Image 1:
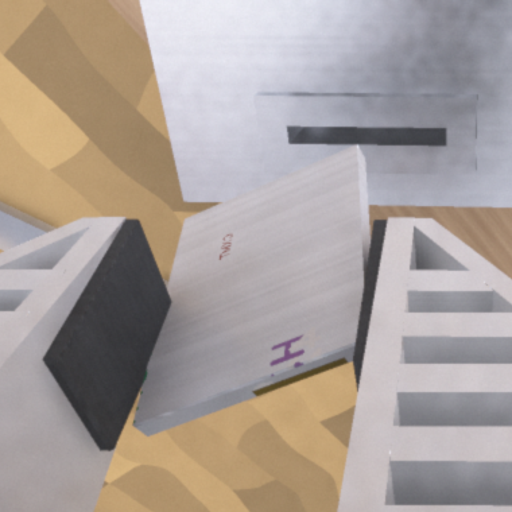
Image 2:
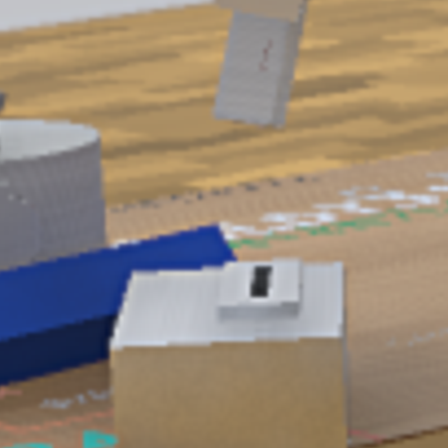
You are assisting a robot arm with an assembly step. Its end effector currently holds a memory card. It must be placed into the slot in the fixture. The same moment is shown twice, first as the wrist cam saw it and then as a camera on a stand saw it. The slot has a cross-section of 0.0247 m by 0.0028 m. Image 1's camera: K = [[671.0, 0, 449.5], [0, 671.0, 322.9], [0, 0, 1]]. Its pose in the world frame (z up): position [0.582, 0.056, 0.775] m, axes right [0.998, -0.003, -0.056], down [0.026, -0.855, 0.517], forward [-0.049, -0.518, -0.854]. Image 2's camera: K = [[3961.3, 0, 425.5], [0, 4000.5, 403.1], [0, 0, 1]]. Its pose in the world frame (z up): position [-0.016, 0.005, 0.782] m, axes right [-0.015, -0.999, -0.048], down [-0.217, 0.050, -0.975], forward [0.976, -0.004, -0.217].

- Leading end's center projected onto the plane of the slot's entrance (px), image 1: (318, 133)
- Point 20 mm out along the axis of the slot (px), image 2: (252, 147)

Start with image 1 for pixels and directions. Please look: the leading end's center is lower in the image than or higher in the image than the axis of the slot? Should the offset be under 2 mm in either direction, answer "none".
none
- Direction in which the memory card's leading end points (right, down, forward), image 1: [-0.12, -0.71, 0.69]
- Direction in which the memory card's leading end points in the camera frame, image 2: [-0.20, 0.98, 0.04]

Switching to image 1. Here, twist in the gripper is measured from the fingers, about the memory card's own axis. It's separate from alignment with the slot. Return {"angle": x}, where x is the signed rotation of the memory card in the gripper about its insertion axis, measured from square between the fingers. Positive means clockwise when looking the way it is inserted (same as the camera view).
{"angle": -21.5}

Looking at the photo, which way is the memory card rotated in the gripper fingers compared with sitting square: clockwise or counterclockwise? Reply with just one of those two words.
counterclockwise
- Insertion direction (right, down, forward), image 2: [0.05, 0.97, 0.22]

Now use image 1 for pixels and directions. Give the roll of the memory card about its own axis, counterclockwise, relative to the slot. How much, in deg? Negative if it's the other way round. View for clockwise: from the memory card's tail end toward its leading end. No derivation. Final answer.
22.0
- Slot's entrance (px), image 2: (260, 281)
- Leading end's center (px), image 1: (273, 188)
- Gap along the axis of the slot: 24.7 mm
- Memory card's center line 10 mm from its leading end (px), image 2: (260, 55)
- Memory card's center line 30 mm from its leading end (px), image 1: (253, 374)
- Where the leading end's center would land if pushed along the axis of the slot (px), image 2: (256, 291)
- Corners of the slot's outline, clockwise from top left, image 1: (286, 126), (446, 128), (446, 146), (288, 144)
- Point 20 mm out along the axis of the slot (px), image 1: (341, 179)
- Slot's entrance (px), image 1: (366, 136)
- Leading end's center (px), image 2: (247, 123)

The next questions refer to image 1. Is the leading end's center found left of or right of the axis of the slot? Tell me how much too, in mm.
Left, 7.5 mm

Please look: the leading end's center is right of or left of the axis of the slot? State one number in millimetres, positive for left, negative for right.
7.5

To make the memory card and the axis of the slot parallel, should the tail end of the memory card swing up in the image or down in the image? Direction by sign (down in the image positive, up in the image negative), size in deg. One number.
-14.3

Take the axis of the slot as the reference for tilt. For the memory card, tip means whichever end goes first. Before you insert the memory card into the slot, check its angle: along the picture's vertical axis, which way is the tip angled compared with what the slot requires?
Up

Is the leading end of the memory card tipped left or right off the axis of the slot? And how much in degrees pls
Left, 10.1°

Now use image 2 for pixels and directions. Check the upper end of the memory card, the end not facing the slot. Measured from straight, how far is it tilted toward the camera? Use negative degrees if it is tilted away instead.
-9.8°

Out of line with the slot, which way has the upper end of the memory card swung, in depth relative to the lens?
Away from the lens

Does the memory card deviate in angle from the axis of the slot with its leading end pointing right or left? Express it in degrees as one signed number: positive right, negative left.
-14.7

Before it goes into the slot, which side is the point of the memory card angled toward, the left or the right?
It's angled toward the left.
